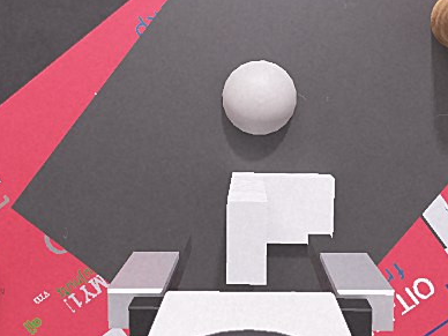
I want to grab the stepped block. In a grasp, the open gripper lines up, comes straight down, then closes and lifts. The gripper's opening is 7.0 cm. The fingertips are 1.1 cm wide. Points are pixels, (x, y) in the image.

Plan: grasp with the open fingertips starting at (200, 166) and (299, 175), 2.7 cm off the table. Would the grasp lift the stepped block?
No
